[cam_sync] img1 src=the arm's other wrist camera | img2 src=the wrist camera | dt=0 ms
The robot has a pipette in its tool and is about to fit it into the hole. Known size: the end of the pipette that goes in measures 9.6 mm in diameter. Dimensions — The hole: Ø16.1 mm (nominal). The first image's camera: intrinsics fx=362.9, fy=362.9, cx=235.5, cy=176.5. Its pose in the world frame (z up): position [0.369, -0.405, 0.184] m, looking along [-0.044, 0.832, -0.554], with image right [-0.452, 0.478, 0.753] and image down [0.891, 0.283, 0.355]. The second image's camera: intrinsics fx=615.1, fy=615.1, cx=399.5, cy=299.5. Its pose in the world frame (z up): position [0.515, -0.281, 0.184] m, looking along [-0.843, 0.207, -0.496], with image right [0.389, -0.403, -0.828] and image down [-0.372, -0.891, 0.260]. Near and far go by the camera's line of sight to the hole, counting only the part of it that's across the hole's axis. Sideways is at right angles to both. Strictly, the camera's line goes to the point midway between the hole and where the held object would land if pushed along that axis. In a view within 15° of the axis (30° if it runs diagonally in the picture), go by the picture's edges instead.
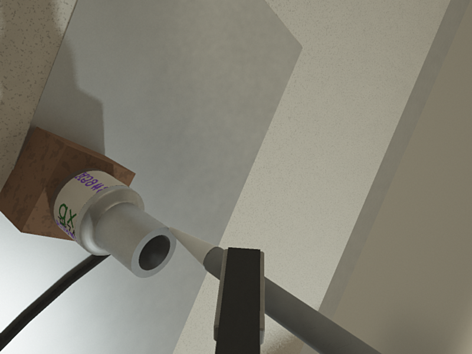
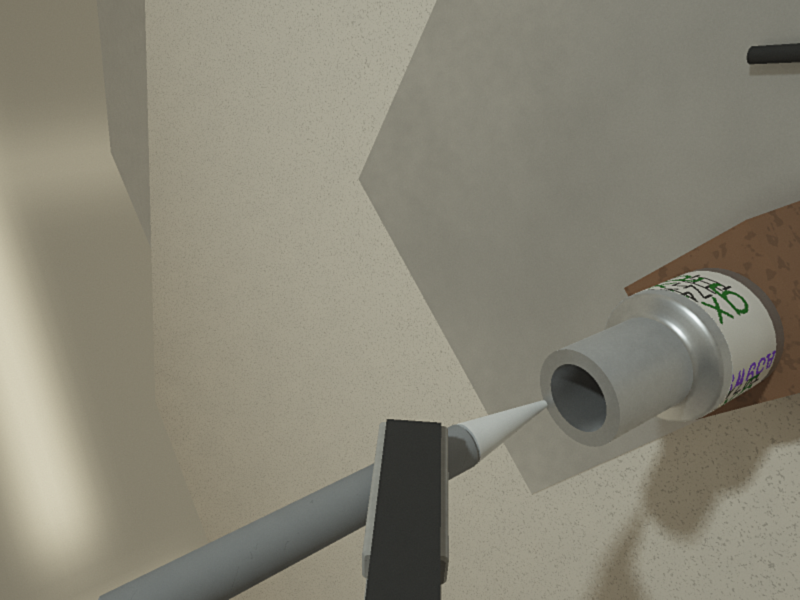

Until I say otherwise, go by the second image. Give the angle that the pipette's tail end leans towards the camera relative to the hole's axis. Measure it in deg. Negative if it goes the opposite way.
+1
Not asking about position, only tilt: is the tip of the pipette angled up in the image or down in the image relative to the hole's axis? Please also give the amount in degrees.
up, 1°
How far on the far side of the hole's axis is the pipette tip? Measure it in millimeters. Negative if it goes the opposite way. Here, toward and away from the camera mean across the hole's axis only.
+11.2
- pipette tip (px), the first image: (170, 228)
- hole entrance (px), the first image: (155, 252)
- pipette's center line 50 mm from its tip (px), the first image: (264, 294)
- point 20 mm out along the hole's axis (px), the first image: (188, 277)
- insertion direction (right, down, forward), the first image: [-0.75, -0.36, 0.55]
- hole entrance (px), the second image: (577, 398)
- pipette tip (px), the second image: (544, 403)
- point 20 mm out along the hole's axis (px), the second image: (511, 430)
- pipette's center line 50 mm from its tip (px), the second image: (369, 493)
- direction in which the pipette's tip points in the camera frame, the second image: [0.82, -0.27, 0.51]
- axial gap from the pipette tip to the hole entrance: 0.2 mm
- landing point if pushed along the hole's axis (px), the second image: (544, 403)
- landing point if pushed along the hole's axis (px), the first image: (169, 228)
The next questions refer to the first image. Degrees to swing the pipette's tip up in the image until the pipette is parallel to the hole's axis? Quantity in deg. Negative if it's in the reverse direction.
-1
